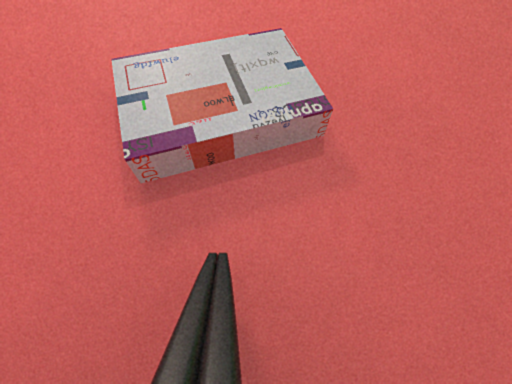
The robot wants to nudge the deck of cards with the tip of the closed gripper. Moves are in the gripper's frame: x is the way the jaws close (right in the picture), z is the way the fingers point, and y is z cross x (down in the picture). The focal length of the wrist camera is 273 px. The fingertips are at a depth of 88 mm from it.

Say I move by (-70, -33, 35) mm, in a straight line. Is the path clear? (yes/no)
yes
